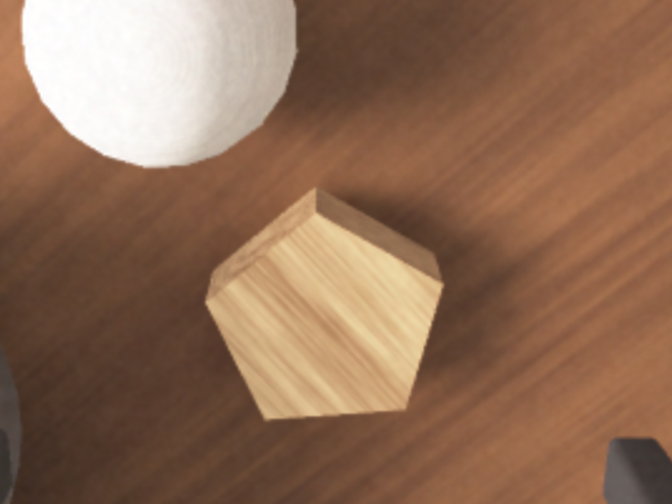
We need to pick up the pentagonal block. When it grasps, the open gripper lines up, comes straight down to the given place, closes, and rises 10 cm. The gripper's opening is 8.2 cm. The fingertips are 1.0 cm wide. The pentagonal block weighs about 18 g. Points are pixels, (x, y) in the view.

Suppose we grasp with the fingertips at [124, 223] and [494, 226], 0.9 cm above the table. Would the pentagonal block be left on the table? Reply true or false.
true
